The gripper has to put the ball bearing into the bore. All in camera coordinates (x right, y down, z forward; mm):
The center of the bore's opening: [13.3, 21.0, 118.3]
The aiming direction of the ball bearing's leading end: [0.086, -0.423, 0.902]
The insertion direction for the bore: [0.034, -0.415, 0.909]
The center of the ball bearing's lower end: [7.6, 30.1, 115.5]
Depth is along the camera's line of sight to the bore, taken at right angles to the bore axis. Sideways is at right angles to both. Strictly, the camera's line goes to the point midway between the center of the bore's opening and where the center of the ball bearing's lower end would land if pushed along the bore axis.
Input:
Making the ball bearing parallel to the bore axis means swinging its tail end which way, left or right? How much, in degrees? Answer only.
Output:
right, 3 degrees
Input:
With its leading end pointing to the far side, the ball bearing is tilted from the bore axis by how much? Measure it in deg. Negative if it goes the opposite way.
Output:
0
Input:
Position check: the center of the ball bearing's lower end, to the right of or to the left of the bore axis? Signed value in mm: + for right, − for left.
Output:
-6.2
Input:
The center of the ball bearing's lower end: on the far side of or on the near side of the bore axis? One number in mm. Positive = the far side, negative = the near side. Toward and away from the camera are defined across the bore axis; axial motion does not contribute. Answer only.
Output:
6.5
